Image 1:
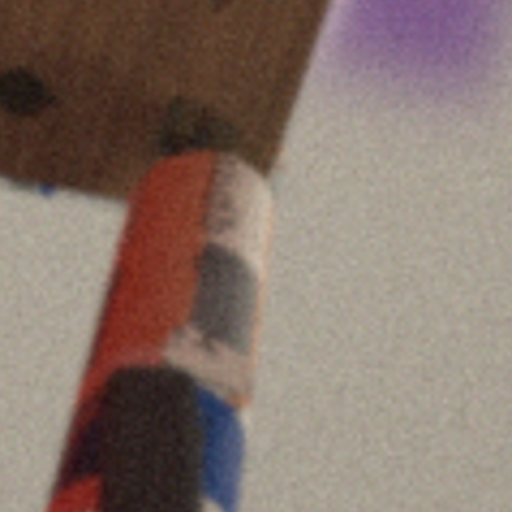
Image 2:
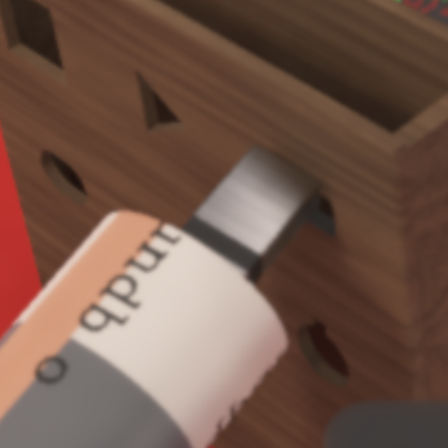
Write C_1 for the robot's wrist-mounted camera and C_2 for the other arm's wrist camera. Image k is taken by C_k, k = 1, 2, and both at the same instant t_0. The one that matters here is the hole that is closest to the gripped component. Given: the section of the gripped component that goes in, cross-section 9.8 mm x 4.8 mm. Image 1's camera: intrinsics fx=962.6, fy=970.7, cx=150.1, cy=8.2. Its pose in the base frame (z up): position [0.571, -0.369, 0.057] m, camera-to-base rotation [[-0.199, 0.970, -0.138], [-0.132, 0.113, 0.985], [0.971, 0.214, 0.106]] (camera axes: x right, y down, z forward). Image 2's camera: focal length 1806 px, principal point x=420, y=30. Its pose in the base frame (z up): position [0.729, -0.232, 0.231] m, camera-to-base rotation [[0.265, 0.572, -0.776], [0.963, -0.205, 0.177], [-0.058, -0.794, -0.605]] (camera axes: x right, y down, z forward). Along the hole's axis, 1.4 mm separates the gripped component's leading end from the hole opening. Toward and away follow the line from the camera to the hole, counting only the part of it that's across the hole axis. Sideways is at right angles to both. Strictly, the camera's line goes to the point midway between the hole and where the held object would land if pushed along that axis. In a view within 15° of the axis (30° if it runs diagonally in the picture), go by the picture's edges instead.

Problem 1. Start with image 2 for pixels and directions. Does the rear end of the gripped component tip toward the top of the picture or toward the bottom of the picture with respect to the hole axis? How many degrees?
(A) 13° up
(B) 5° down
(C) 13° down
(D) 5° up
C

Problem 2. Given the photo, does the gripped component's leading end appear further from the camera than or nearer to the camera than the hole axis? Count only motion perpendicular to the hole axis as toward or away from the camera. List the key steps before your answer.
Image 2: tip at x=288, y=173, hole at x=302, y=200
Image 1: tip at x=213, y=138, hole at x=181, y=128
Let g be the gap along the axis, d the offset away from image 2's camera, and s the offset downward in image 2
s ≈ -3.7 mm
In image 2 it looks -0.5 mm out along the axis: 0.88 g + 0.47 d = -0.5
In image 1 it looks 1.9 mm out along the axis: 0.53 g - 0.73 d + 0.44 s = 1.9
Solving: g = 1.5 mm, d = -3.8 mm
Answer: Nearer

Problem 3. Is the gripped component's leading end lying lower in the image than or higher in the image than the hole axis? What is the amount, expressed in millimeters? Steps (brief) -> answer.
Tip at x=288, y=173, hole at x=302, y=200
Gap along the axis ≈ 1.4 mm
Pushed straight in, it lands at x=296, y=166
Its miss has a component of 30.8 px toward the top of the picture
Scale that way ≈ 8.35 px/mm
Offset = 30.8 / 8.35 = 3.7 mm
Answer: 3.7 mm higher

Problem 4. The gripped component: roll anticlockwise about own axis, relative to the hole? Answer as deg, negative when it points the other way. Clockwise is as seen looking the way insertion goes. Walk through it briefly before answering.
Across its tip, its midline runs from x=256, y=154 to x=320, y=191
Matched to the hole, that would run from x=257, y=160 to x=319, y=186
So it's rolled about 13° clockwise
Answer: -13
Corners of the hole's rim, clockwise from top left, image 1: x=173, y=98, x=205, y=105, x=189, y=158, x=157, y=151
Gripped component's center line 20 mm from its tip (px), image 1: x=196, y=224
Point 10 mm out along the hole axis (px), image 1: x=183, y=162
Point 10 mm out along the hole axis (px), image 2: x=241, y=245
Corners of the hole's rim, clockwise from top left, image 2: x=270, y=165, x=331, y=202, x=335, y=236, x=275, y=198
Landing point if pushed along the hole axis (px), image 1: x=212, y=133
